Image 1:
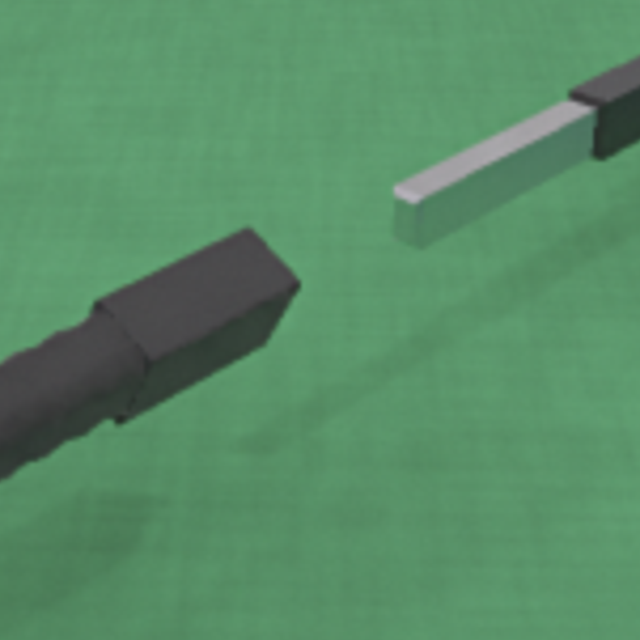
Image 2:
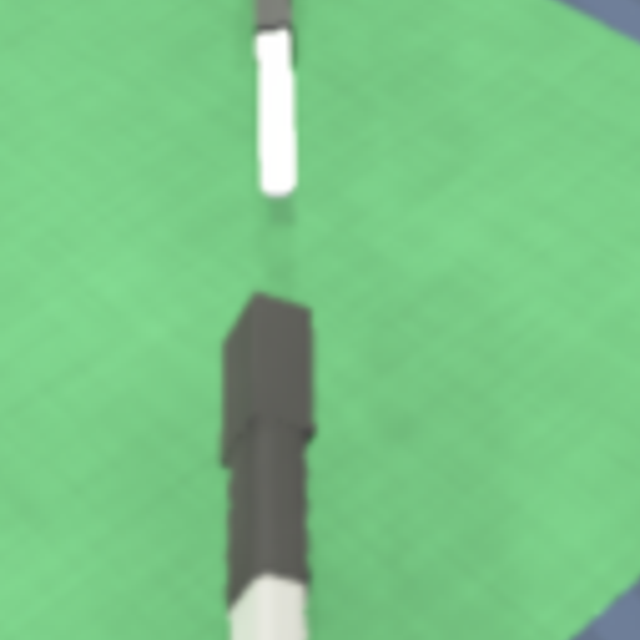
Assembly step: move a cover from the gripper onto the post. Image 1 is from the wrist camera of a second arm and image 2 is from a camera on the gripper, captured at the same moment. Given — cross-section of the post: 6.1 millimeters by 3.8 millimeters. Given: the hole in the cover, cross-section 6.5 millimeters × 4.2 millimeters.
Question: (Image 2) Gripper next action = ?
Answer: Twist the cover 28.6° anticlockwise, as seen from its rear end. Shift the cover 2 mm to the right and 1 mm toward the viewer. Then push it straight on.
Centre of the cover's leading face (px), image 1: (258, 285)
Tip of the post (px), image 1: (404, 220)
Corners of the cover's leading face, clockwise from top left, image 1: (250, 222), (305, 282), (266, 347), (213, 289)
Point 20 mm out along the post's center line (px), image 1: (274, 289)
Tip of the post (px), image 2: (280, 209)
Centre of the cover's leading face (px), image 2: (267, 324)
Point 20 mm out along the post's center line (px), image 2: (284, 321)
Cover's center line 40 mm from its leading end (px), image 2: (267, 601)
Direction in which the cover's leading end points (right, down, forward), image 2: [0.00, -0.80, 0.60]
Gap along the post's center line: 20 mm
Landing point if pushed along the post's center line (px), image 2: (264, 213)
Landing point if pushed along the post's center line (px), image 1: (387, 218)
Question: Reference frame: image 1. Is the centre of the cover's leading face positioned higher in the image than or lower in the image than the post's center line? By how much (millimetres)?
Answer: Higher, 1 mm
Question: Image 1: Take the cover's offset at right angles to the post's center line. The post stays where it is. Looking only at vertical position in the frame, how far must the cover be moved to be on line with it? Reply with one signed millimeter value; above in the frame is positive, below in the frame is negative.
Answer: -1 mm
